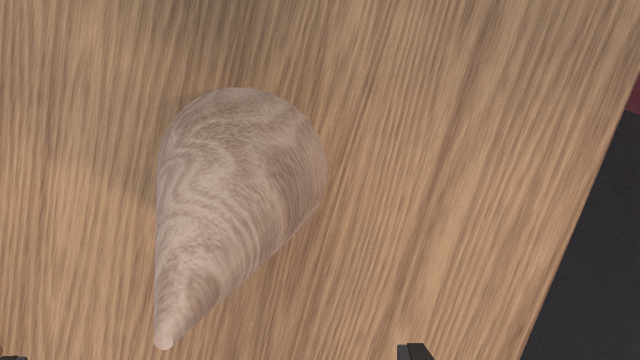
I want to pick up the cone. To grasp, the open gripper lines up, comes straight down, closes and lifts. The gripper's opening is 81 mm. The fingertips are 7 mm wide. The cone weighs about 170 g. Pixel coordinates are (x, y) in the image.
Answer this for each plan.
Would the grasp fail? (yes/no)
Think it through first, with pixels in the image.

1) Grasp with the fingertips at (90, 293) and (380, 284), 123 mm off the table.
Way in: clear.
The fingers overlap it by 23 mm from their tips.
Width at the pads: 18 mm
Once gripped, the pads press on it about 15° from head-on.
Weight: about 170 g
Center of mass: (230, 197), 1 mm horizontally from the middle of where it's gripped
The pads can hold that.
Answer: no
